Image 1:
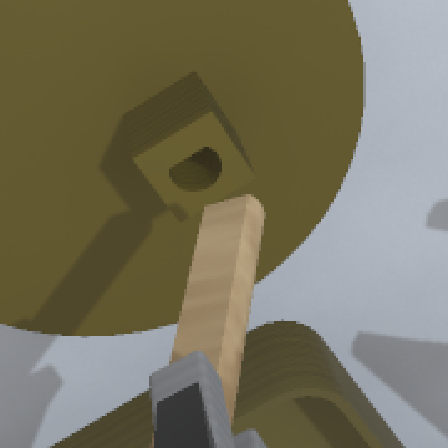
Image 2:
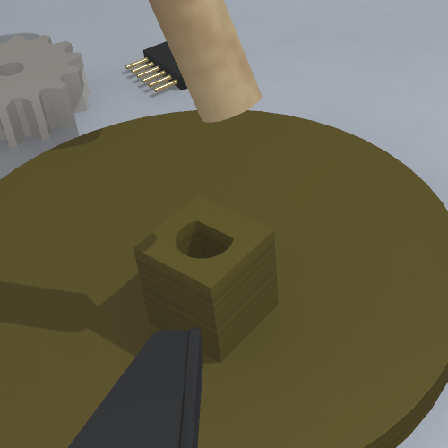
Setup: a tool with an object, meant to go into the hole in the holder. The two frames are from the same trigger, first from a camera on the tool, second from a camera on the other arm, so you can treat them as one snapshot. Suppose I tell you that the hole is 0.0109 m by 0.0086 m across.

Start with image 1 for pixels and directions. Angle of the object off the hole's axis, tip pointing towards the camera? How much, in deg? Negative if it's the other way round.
+7
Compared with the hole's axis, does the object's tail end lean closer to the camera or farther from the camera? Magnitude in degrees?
7° farther
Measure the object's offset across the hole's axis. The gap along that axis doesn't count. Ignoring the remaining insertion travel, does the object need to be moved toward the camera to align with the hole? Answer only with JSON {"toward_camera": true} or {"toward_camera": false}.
{"toward_camera": false}
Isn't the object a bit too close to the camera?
Yes
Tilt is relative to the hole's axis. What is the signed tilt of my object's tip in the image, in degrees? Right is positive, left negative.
21°
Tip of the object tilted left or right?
Right
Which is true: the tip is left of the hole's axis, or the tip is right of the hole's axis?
right
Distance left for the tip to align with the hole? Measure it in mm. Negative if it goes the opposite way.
+4.2
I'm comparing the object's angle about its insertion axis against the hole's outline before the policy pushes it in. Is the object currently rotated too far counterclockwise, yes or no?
No.
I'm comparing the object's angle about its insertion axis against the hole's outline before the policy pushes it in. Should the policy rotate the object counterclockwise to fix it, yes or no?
Yes.
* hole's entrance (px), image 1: [195, 168]
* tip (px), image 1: [234, 212]
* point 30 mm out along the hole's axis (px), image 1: [222, 251]
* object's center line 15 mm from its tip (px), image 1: [222, 275]
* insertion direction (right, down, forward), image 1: [-0.08, -0.45, 0.89]
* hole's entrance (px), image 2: [204, 238]
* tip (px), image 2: [231, 106]
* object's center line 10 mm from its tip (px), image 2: [207, 48]
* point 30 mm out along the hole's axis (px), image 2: [186, 99]
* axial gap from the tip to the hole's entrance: 28.1 mm
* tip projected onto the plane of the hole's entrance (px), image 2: [242, 235]
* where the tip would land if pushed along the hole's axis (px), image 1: [206, 138]
